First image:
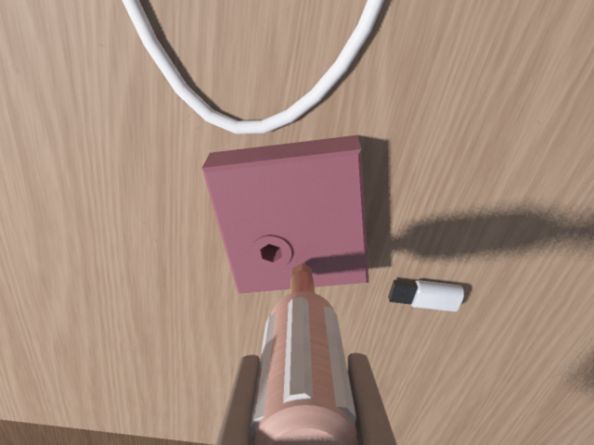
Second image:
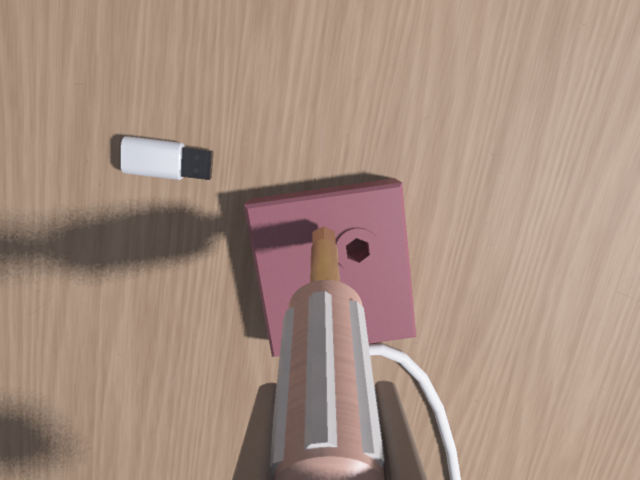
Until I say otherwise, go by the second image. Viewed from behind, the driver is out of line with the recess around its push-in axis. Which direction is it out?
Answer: Clockwise

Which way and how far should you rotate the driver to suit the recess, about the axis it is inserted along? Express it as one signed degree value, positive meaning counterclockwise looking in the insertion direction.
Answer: +6°

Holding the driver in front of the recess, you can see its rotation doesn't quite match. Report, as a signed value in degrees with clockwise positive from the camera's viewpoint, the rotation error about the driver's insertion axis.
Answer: +6 degrees

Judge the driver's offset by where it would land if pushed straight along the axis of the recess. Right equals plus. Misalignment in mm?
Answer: -11.3 mm

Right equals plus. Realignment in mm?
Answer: 11.3 mm

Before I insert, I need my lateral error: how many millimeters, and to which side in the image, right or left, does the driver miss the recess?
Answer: 11.3 mm, left

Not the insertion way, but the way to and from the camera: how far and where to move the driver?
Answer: 10.9 mm farther from the camera

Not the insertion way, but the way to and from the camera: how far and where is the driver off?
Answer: 10.9 mm too close to the camera

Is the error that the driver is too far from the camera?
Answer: No

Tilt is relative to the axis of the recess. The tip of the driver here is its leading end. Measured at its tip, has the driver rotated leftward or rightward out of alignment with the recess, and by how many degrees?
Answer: Rightward, 6°

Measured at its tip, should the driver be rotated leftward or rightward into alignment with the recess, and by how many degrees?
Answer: Leftward, 6°

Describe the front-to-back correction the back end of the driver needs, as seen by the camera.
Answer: Leaning toward the camera
